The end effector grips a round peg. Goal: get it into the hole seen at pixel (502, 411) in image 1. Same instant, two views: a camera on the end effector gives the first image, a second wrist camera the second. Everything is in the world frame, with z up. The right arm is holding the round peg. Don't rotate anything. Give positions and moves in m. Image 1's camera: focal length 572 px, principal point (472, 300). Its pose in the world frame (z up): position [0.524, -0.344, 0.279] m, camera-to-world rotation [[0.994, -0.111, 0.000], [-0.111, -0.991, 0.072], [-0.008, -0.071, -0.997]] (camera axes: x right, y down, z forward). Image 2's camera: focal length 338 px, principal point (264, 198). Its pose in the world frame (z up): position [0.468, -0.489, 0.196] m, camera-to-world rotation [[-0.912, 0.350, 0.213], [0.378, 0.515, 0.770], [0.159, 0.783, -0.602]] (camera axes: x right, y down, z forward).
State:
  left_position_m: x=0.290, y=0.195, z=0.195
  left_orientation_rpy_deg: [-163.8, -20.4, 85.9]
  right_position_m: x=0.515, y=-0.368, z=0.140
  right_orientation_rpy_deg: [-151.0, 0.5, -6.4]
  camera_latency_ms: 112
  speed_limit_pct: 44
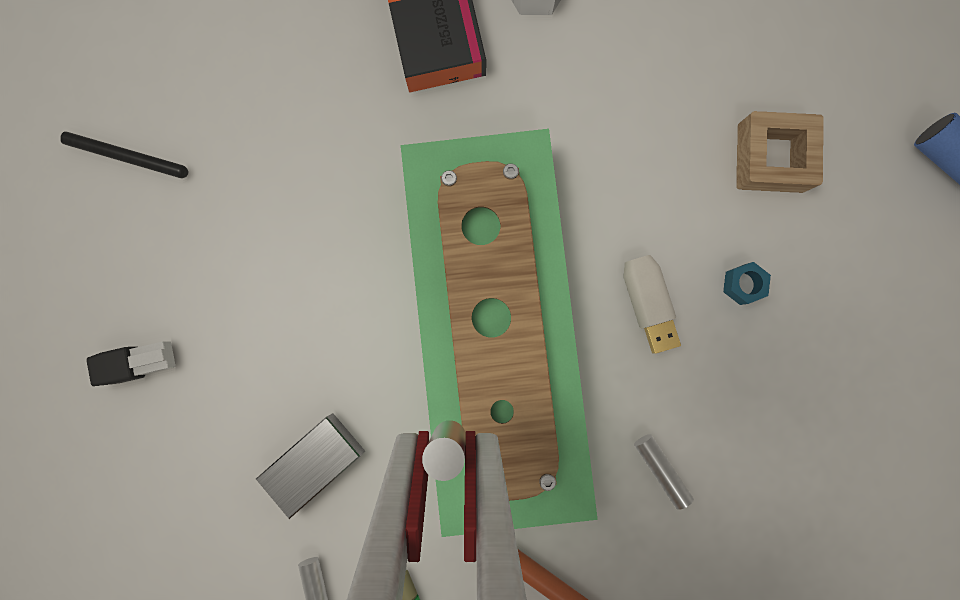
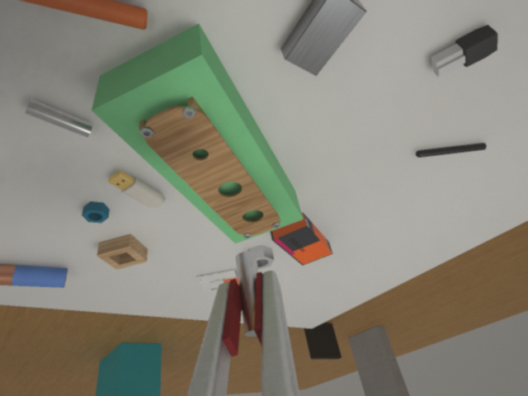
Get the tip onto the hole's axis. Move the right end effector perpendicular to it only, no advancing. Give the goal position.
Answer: x=0.531, y=-0.371, z=0.140
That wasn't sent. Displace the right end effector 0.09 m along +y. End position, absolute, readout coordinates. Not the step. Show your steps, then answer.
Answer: Now at x=0.515, y=-0.368, z=0.140
Move by x=0.000, y=0.090, z=0.000
x: 0.515 + 0.000 = 0.515
y: -0.368 + 0.090 = -0.278
z: 0.140 + 0.000 = 0.140
=> x=0.515, y=-0.278, z=0.140
